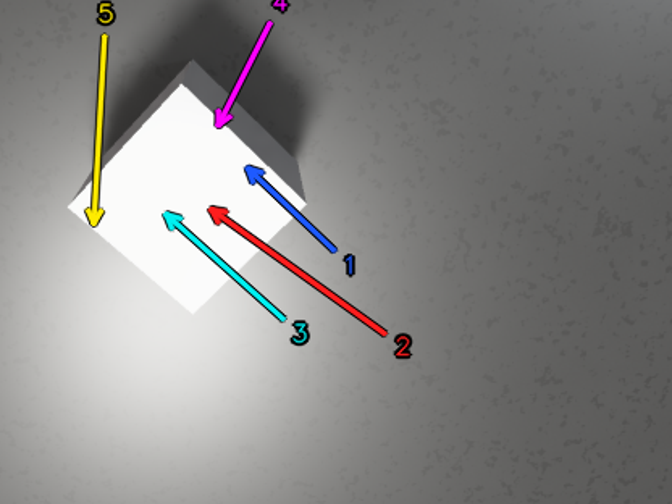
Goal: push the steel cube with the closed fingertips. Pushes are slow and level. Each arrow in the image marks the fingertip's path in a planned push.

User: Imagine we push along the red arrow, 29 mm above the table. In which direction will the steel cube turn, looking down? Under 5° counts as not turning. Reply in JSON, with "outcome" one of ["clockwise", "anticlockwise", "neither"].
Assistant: {"outcome": "neither"}
